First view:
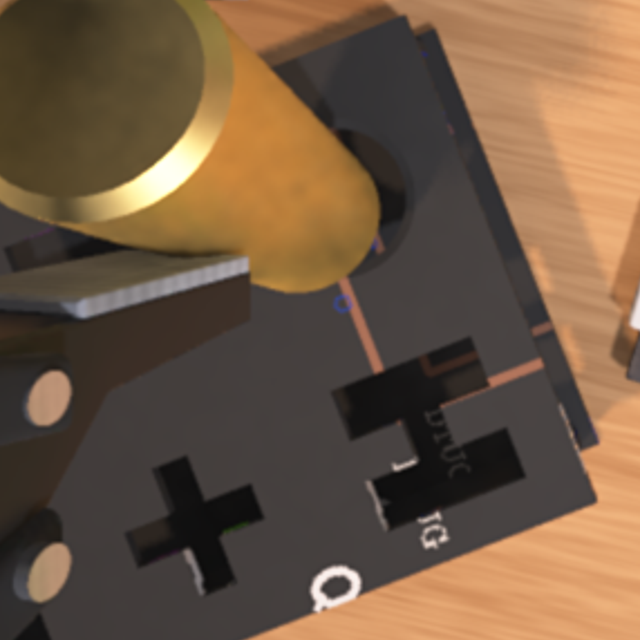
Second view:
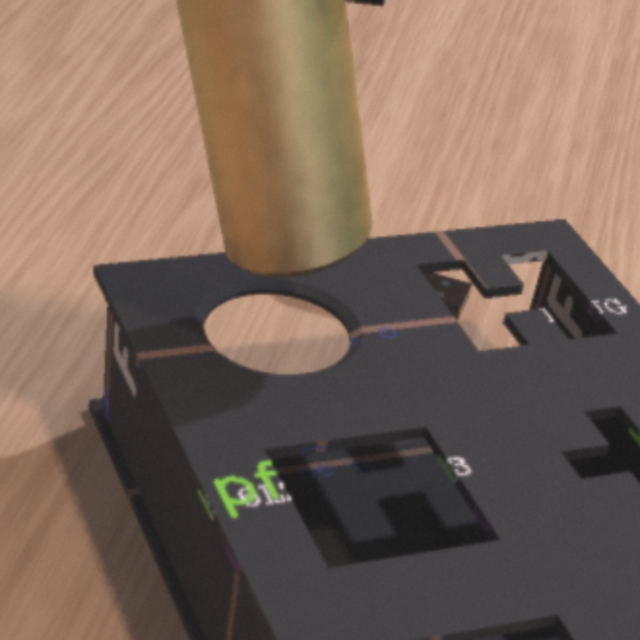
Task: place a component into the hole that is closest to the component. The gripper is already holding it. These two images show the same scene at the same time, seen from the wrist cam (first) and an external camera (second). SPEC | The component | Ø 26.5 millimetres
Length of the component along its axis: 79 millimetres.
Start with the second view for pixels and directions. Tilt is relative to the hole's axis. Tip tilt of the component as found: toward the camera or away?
As found, the tip is tilted 2° toward the camera.

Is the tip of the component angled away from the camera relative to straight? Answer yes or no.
no

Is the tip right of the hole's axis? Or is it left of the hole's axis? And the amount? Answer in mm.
Right, 2 mm

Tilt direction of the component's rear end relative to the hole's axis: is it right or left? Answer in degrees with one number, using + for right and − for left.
-16

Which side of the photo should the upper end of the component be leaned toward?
The right.

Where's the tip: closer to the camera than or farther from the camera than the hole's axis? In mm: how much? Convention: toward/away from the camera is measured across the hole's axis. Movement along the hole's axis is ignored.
0 mm
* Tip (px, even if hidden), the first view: [306, 217]
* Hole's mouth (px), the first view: [335, 198]
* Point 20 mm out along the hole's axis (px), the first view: [301, 209]
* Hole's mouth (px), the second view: [278, 325]
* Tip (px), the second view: [299, 244]
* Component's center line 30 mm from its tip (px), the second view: [273, 77]
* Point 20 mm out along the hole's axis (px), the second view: [292, 228]
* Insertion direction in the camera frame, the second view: [-0.09, 0.67, 0.74]
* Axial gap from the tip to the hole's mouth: 17 mm
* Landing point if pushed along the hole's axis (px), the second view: [287, 326]
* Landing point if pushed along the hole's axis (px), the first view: [334, 207]
